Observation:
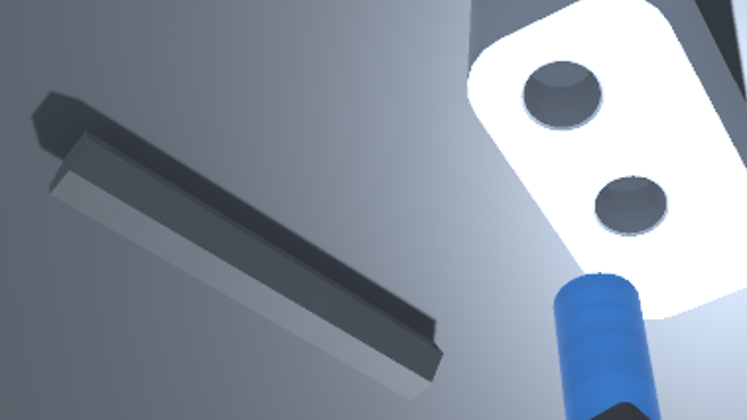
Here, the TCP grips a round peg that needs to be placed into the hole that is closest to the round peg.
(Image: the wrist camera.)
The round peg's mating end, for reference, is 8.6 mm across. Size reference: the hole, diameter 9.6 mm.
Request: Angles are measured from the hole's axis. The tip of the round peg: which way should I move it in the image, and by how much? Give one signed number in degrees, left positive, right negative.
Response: -3°
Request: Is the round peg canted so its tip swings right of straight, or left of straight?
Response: Left
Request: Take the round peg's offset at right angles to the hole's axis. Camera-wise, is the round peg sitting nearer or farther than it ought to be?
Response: nearer
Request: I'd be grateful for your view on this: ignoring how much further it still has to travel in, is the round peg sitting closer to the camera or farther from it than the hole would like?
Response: closer
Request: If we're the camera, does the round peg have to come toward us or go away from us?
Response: away from us
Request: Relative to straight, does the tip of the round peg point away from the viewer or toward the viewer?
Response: toward
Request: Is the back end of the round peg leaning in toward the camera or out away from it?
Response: away
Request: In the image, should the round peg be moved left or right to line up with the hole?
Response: Left
